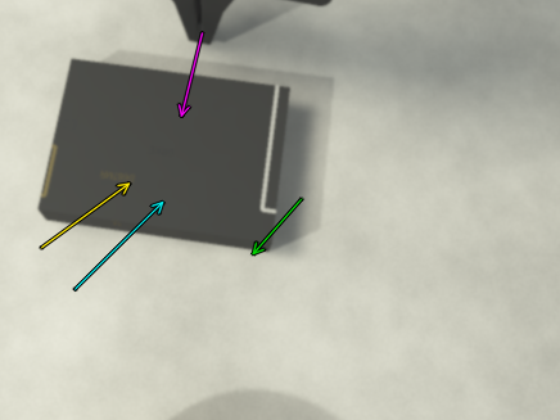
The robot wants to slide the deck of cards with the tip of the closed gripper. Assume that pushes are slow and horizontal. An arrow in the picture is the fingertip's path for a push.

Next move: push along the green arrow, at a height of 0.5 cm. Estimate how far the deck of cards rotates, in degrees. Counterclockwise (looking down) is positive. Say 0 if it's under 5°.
-17
